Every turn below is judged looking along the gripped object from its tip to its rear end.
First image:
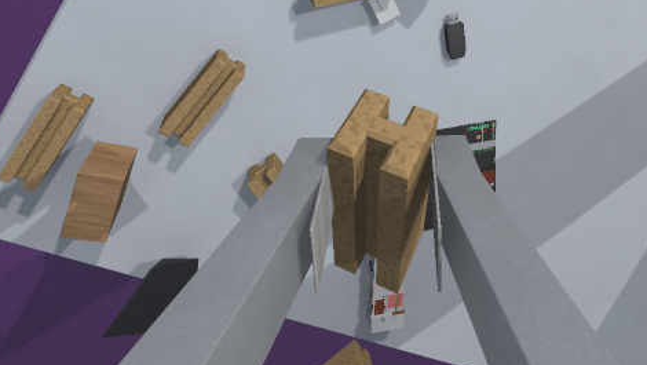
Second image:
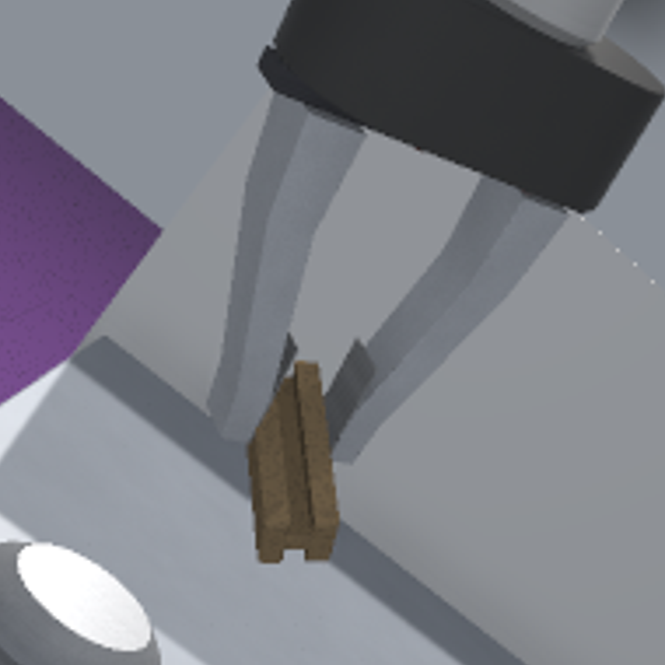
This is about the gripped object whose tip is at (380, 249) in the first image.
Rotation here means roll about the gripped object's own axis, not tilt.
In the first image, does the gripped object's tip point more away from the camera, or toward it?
away
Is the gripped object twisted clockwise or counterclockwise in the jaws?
counterclockwise
